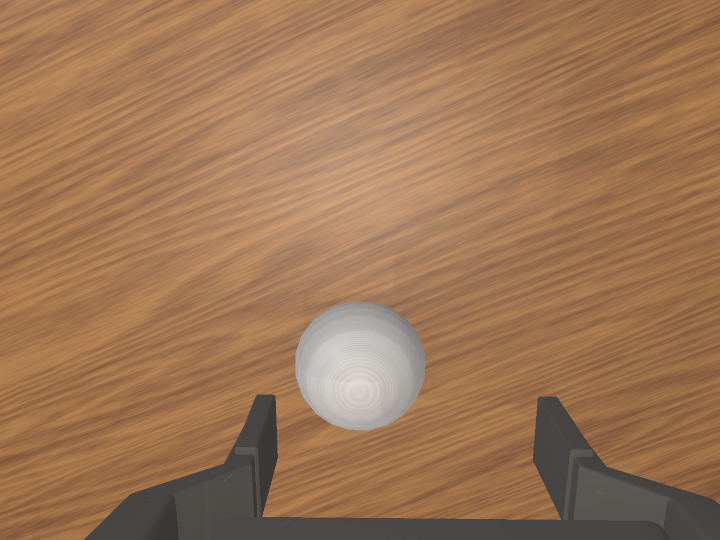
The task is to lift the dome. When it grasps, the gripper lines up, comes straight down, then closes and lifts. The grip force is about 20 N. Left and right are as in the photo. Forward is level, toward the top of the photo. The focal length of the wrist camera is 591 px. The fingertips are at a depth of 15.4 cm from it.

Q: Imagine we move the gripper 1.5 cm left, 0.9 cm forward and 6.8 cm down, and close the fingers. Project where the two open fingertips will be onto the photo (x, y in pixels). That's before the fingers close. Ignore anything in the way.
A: [263, 312] and [445, 313]

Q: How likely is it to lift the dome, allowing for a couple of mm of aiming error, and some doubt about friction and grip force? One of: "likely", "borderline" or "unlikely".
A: unlikely
